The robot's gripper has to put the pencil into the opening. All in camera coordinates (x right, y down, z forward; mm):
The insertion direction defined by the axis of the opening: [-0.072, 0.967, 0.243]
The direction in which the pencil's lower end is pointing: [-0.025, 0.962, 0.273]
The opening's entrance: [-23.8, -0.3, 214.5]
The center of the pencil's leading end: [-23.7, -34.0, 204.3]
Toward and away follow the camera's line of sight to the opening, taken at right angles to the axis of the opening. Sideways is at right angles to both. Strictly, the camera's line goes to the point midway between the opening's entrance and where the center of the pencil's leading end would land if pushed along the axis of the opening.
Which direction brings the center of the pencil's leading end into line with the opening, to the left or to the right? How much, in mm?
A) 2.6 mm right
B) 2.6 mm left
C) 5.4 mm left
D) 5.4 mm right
A

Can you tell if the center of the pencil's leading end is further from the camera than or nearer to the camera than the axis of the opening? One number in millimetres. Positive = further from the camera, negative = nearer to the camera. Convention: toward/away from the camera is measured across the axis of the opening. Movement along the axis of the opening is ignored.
-1.4

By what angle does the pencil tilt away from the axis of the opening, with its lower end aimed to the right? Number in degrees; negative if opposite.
3

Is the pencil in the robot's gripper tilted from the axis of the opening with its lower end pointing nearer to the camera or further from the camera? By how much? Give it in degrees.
1° further
